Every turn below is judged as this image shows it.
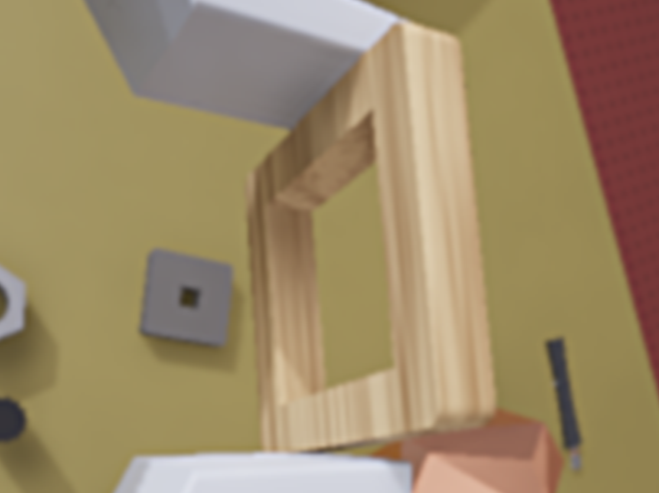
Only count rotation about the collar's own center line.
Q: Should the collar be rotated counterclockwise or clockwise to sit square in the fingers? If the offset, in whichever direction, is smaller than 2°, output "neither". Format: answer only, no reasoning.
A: clockwise

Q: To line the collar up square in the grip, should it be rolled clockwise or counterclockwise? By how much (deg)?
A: 7° clockwise
